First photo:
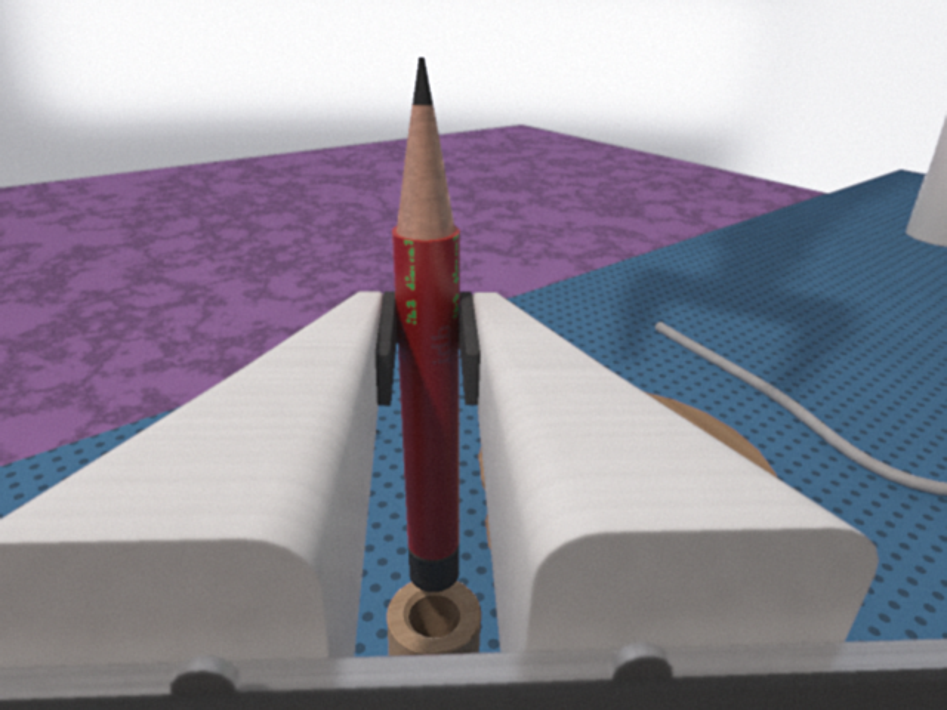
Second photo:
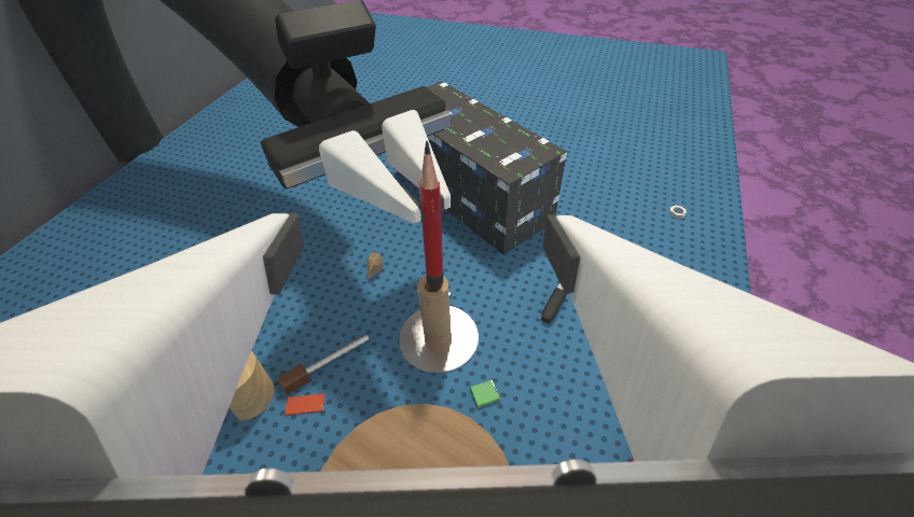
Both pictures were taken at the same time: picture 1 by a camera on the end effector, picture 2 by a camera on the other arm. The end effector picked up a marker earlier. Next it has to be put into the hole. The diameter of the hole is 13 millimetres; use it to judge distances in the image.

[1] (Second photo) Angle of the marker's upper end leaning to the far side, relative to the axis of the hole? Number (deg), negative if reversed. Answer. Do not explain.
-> 0

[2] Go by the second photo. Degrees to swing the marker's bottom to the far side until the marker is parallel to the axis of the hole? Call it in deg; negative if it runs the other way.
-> 0

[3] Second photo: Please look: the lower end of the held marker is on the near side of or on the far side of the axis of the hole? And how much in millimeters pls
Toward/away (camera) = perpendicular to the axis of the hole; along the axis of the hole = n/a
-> Near side, 3.8 mm

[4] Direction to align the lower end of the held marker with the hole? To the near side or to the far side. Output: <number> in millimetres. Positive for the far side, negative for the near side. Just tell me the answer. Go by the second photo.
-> 3.8

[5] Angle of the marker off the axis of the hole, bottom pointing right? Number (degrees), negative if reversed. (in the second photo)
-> -1
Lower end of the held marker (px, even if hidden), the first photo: (434, 575)
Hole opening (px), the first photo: (434, 612)
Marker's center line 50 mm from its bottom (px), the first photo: (430, 408)
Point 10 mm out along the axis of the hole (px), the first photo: (434, 584)
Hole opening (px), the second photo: (432, 284)
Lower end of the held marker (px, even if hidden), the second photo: (435, 281)
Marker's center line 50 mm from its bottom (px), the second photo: (432, 232)
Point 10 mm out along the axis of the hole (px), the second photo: (431, 276)
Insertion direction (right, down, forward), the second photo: [0.02, 0.68, 0.73]
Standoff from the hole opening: 8.3 mm
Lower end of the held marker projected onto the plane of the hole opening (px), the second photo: (435, 288)
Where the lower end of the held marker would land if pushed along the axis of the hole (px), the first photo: (434, 598)

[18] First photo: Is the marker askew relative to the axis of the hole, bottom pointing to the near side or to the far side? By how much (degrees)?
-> 0°
